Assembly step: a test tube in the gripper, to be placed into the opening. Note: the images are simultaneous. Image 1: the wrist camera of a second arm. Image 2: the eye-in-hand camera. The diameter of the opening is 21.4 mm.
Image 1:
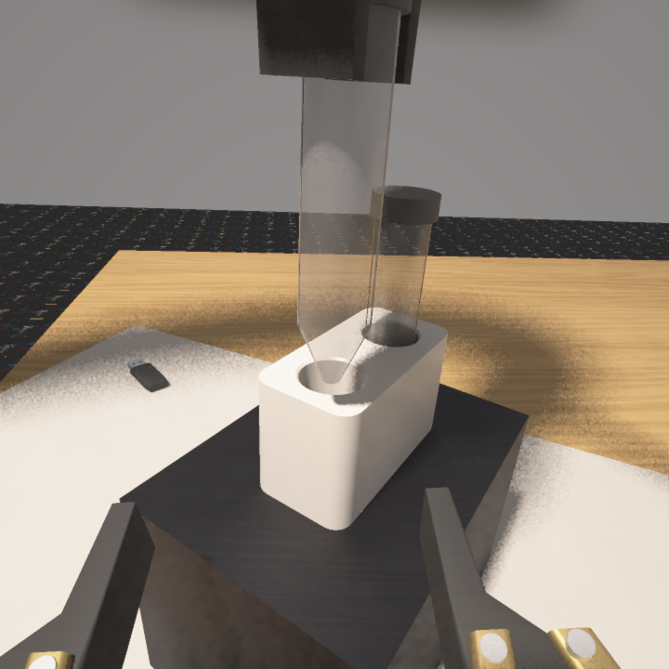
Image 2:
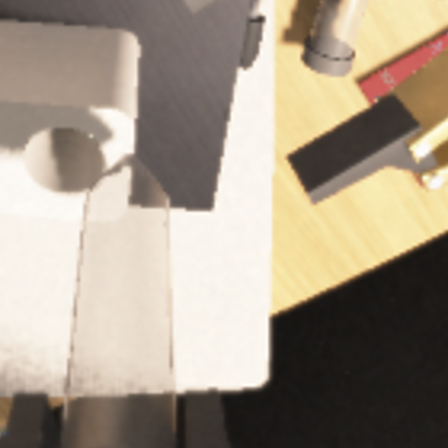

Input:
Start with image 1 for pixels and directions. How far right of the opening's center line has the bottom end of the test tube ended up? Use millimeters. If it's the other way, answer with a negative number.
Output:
-0.2
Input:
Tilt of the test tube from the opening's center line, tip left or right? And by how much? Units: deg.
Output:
0 degrees
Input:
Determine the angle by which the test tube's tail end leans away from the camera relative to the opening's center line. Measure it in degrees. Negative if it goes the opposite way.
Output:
0
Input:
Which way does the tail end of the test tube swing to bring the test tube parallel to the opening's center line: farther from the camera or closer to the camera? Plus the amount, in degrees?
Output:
0 degrees
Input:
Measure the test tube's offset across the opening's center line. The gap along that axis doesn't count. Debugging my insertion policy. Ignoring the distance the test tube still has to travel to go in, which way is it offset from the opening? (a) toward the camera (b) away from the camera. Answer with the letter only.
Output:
a
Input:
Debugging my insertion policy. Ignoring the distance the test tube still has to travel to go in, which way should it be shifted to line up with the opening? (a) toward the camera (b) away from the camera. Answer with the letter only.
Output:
b
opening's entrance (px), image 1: [332, 374]
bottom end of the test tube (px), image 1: [331, 379]
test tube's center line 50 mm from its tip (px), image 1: [341, 191]
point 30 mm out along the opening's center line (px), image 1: [337, 285]
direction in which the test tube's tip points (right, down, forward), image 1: [-0.05, 0.89, 0.45]
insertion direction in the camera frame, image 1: [-0.05, 0.89, 0.45]
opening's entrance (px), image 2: [63, 164]
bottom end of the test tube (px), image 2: [128, 160]
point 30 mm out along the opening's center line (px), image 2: [50, 243]
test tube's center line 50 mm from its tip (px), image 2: [122, 319]
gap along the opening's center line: 10.2 mm
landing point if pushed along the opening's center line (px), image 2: [130, 136]
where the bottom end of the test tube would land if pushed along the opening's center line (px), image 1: [329, 410]
